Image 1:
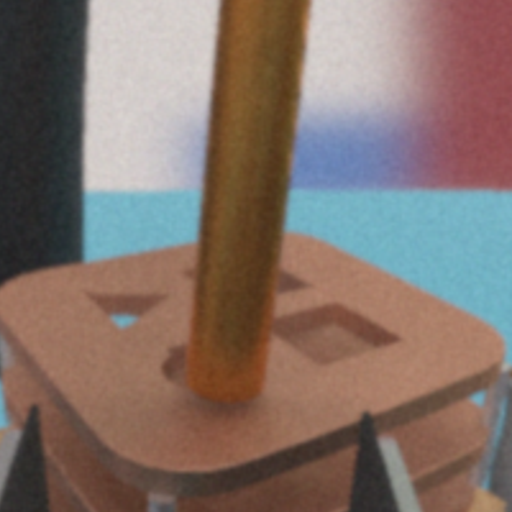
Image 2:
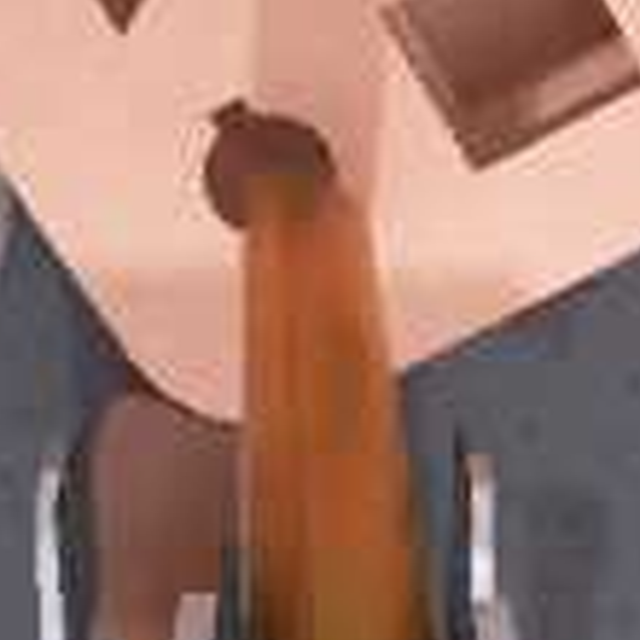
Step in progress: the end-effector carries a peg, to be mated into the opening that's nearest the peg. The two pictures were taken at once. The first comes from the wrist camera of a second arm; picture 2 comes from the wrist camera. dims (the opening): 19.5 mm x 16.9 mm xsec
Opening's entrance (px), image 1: (201, 368)
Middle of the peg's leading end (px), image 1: (225, 381)
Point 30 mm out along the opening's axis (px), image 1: (204, 232)
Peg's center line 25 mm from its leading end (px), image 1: (237, 265)
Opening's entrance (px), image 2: (270, 178)
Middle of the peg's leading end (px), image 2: (306, 238)
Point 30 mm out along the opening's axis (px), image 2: (254, 282)
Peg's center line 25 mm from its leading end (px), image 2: (313, 328)
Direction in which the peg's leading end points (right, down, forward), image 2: [-0.08, -0.36, 0.93]
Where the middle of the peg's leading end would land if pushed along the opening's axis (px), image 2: (307, 234)
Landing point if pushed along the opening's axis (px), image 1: (224, 387)
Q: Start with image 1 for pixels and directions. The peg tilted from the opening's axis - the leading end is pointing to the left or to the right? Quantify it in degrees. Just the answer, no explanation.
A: Left, 4°
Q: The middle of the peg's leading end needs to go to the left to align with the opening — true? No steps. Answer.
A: Yes
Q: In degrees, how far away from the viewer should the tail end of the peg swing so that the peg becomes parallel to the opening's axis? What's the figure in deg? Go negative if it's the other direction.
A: -1
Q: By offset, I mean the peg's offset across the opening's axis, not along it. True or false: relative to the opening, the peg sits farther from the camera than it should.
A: False
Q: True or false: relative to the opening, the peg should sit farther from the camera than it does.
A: True
